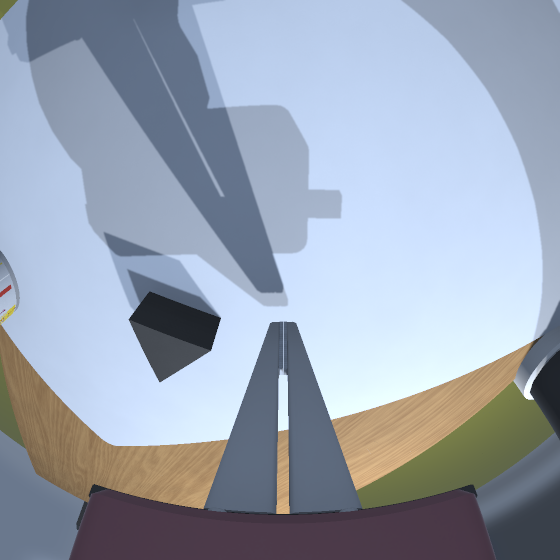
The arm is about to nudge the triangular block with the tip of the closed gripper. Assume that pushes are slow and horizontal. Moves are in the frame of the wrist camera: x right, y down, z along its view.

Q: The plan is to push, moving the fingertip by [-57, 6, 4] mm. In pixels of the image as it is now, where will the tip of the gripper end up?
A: [190, 331]

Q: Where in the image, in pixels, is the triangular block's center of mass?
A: [173, 336]

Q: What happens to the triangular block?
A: It slides along with almost no turn.
